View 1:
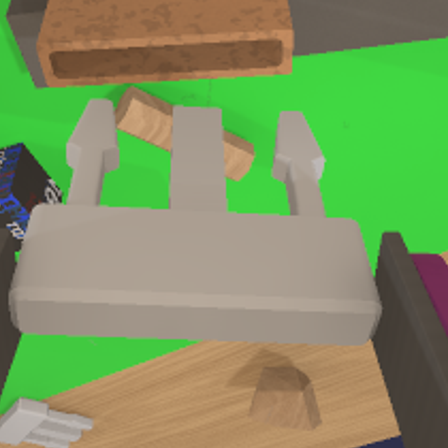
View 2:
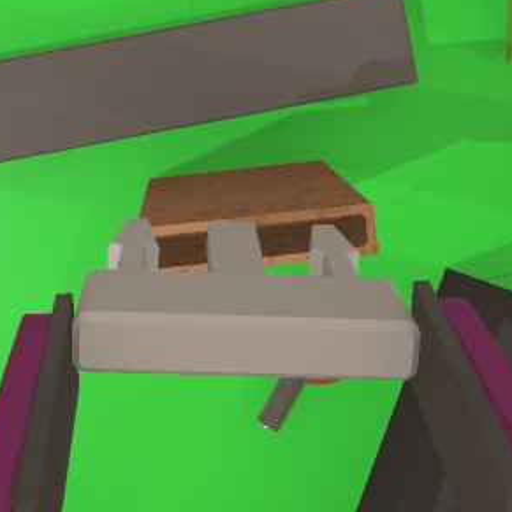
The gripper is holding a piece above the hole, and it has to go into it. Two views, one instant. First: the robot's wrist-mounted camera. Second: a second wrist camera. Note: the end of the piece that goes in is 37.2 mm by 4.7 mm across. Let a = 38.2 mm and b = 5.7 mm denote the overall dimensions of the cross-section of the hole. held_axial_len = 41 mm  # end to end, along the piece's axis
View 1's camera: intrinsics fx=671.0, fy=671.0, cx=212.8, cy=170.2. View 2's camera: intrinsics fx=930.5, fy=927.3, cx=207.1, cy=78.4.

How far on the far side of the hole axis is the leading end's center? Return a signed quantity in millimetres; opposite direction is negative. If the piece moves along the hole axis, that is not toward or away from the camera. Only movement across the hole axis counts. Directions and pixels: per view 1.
3.3

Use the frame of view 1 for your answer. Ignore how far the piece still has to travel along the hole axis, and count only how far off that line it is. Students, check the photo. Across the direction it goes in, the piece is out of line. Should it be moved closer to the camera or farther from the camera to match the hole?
Closer

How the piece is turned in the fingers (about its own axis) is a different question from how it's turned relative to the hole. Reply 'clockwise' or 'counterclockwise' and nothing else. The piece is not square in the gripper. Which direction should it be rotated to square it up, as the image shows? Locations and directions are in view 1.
counterclockwise

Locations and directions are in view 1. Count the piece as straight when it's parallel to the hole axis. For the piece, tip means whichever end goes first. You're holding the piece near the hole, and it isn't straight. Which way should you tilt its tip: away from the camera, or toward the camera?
toward

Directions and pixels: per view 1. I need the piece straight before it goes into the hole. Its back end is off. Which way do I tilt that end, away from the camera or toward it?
Away from the camera.

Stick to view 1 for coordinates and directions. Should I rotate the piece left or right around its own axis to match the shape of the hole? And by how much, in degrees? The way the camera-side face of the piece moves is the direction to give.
8.3 degrees left

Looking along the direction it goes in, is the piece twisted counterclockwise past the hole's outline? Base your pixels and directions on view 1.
No.

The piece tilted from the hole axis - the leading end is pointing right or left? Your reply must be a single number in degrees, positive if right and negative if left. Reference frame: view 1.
0.2

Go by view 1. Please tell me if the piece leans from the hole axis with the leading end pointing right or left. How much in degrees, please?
0.2 degrees right
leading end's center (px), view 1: (196, 117)
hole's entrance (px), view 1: (166, 59)
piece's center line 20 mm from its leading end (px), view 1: (196, 201)
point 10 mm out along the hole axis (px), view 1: (164, 98)
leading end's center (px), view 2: (230, 235)
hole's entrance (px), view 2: (256, 241)
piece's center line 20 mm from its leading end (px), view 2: (237, 283)
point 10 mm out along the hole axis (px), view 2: (261, 254)
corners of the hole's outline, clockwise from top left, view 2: (144, 237), (365, 213), (368, 245), (147, 270)
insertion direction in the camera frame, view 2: [-0.02, -0.04, 1.00]
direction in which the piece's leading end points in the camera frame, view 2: [-0.02, -0.17, 0.99]
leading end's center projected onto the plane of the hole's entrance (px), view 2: (227, 222)
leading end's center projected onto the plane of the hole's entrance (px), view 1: (196, 76)

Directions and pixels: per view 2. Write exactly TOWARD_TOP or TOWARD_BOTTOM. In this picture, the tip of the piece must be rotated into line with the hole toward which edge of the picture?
TOWARD_BOTTOM
